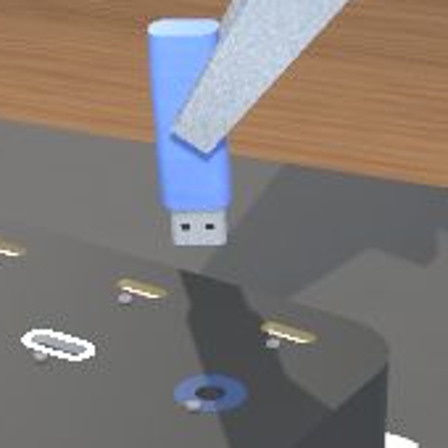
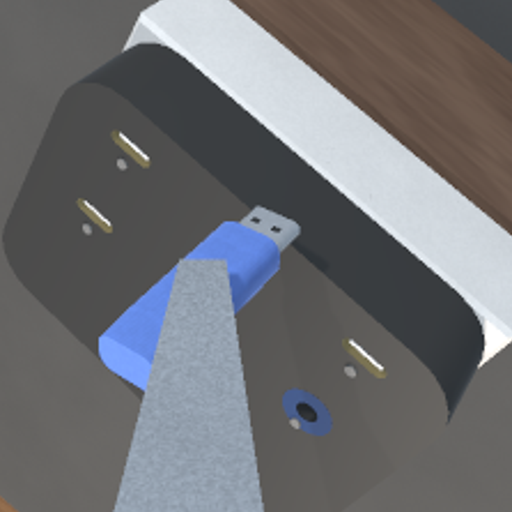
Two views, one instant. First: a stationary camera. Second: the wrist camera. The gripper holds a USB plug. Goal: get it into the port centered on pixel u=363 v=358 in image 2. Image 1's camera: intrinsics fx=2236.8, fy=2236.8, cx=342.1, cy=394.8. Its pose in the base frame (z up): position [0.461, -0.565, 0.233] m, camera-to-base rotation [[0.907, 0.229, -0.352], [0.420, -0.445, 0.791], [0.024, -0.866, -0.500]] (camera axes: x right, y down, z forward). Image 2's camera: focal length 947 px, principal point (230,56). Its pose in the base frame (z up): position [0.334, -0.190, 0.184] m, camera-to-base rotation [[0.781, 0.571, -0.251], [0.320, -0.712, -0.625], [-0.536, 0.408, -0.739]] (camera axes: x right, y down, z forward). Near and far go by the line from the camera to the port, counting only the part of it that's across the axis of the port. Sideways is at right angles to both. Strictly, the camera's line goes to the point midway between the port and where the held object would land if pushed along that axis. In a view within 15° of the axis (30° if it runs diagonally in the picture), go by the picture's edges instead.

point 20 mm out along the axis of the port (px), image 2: (303,448)
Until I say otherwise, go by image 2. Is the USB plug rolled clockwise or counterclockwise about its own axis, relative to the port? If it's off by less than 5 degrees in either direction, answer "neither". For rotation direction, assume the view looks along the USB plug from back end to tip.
counterclockwise
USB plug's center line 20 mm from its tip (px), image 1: (190,121)
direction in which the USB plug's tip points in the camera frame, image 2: [0.59, -0.41, 0.70]
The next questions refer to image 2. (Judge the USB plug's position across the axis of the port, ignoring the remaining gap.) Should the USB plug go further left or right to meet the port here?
right
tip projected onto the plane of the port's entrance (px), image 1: (200,257)
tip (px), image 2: (278,219)
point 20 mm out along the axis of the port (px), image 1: (290,205)
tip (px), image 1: (200,242)
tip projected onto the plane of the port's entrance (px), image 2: (285,211)
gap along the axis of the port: 2.4 mm
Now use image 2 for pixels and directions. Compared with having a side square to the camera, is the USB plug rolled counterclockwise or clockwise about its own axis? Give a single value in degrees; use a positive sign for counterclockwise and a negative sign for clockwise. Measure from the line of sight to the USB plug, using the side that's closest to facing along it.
33
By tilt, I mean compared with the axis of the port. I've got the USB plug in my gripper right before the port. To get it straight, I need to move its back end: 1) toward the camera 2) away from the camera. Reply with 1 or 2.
1
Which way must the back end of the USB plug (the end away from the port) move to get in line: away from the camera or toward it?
Toward it
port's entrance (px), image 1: (288,332)
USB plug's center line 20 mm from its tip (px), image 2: (198,296)
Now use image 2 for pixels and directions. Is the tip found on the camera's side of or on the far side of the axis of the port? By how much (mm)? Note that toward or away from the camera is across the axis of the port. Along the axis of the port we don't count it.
14.5 mm to the camera's side
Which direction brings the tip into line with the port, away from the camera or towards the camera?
away
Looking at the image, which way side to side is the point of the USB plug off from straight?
Right
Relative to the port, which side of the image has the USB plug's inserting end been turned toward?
Right
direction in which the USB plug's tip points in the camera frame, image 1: [0.04, 0.86, 0.51]
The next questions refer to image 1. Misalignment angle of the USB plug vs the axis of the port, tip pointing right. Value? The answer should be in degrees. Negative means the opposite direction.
4
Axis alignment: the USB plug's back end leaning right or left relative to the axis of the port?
left
